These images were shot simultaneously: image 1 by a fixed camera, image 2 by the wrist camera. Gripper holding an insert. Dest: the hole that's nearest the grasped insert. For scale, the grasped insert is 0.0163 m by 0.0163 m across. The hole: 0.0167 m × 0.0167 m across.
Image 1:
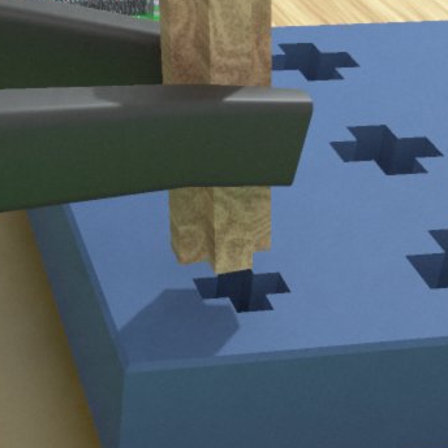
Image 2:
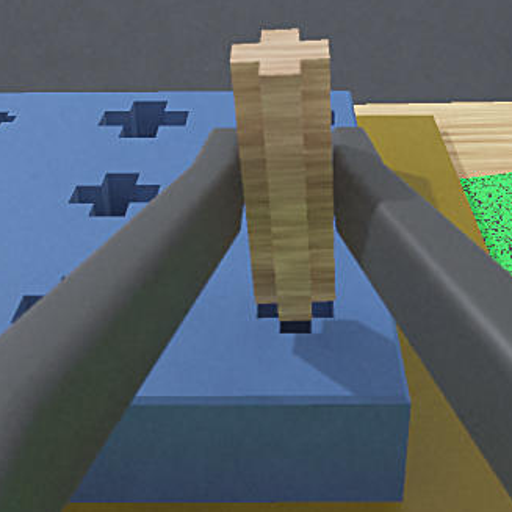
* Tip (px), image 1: (220, 248)
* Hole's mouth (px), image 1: (241, 285)
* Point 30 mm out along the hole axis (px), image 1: (263, 136)
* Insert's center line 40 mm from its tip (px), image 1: (215, 31)
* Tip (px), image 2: (295, 290)
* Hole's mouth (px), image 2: (295, 307)
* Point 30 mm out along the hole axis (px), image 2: (295, 187)
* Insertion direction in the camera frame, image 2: [0.01, 0.90, 0.43]
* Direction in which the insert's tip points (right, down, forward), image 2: [0.05, 0.84, 0.54]
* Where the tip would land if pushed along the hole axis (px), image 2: (295, 322)
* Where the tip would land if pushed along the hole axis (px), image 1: (215, 287)
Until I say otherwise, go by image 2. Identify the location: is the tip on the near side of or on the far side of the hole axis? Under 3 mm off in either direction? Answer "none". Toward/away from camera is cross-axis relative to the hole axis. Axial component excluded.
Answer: Near side
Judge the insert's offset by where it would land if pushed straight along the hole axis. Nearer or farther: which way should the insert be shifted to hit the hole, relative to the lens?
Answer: Farther
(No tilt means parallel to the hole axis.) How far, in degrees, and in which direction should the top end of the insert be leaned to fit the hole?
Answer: 2.6° to the right
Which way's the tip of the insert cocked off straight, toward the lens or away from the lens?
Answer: Away
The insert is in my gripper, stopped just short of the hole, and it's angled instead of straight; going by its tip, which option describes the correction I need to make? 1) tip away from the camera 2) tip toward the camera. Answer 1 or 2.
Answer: 2
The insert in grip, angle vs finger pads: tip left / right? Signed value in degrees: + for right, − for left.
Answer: 2.7
